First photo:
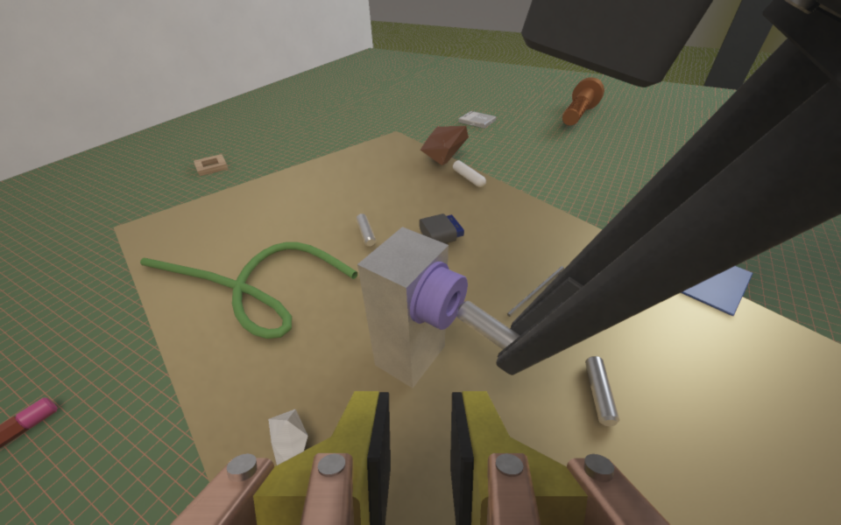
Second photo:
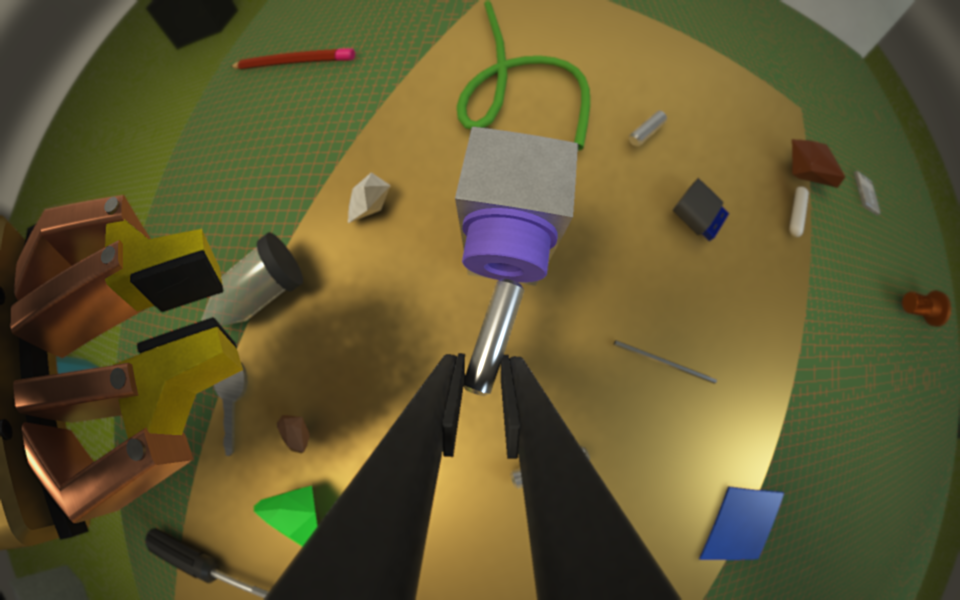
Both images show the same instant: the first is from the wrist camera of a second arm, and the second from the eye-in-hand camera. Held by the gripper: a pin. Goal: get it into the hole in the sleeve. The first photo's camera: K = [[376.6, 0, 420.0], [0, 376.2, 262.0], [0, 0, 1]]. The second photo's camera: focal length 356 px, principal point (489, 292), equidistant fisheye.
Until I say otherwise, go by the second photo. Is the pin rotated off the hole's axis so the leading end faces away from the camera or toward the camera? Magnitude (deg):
toward, 3°
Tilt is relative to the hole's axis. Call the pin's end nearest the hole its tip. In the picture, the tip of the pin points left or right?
right
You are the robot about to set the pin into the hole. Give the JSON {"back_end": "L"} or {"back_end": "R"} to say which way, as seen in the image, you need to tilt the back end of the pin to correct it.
{"back_end": "R"}
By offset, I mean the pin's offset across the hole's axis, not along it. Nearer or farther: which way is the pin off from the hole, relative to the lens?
Farther
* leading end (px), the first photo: (461, 307)
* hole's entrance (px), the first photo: (453, 303)
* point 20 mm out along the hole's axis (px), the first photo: (494, 322)
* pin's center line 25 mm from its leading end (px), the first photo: (506, 339)
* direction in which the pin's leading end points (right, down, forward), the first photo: [-0.73, -0.49, 0.49]
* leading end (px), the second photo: (511, 282)
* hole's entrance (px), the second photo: (504, 269)
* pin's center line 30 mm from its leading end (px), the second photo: (481, 372)
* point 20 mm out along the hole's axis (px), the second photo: (493, 333)
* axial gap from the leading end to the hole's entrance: 2.4 mm
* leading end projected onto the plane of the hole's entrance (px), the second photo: (512, 275)
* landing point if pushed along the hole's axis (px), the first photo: (456, 305)
